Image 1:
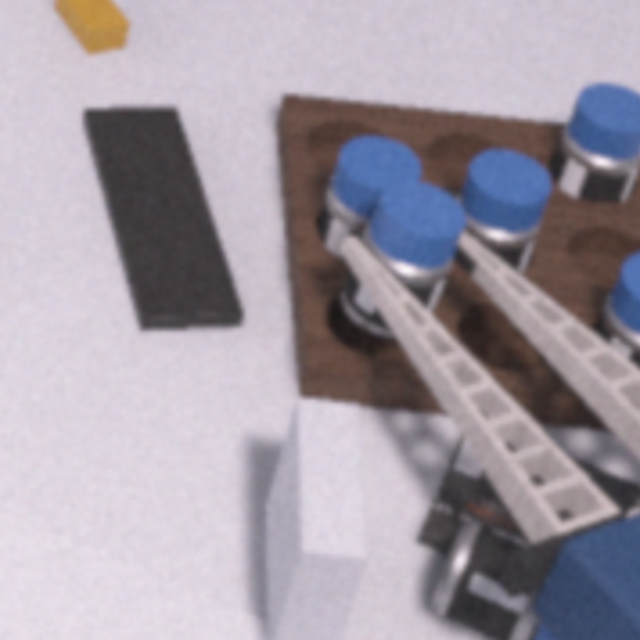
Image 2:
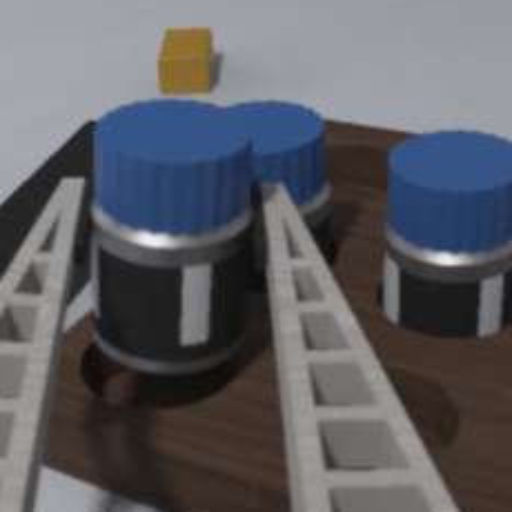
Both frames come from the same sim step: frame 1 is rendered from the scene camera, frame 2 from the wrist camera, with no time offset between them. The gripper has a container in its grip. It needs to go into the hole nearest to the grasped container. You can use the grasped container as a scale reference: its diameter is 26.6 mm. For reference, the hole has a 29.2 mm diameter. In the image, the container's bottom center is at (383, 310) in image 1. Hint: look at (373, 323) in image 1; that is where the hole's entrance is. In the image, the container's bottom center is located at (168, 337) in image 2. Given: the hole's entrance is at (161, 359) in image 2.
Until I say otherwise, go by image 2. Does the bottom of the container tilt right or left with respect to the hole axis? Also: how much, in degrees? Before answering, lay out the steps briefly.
Bottom at (168, 337)
30 mm back along its center line: (172, 185)
If it were straight, that would be at (153, 185)
The difference has a component of 18.6 px right
At about 6.17 px/mm, that's 18.6 / 6.17 = 3.0 mm
Its rear end leans asin(3.0 / 30) = 6° that way, so its bottom points left
=> 6° left
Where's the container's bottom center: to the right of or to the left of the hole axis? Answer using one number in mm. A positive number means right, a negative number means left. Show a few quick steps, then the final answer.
Bottom at (168, 337), hole at (161, 359)
Gap along the axis ≈ 5.3 mm
Pushed straight in, it lands at (171, 361)
Its miss has a component of 9.6 px right
Scale that way ≈ 5.64 px/mm
Offset = 9.6 / 5.64 = 1.7 mm
=> 1.7
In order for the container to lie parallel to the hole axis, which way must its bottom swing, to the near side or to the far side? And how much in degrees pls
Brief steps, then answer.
Bottom at (168, 337)
30 mm back along its center line: (172, 185)
If it were straight, that would be at (153, 185)
The difference has a component of 0.5 px to the near side
At about 2.8 px/mm, that's 0.5 / 2.8 = 0.2 mm
Its rear end leans asin(0.2 / 30) = 0° that way
=> 0°
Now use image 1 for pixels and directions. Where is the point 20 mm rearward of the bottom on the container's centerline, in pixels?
(403, 260)
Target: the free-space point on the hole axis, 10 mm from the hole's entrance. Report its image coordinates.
(380, 299)
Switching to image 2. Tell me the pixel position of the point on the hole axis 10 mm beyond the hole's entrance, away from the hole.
(156, 313)
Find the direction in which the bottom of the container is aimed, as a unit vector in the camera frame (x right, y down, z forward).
[-0.02, 0.94, 0.34]
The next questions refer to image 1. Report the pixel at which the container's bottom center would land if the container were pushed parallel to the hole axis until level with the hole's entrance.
(379, 323)
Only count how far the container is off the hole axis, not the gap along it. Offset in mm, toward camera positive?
-0.8 mm
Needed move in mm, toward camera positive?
0.8 mm
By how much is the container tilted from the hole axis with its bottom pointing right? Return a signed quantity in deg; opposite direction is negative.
-4
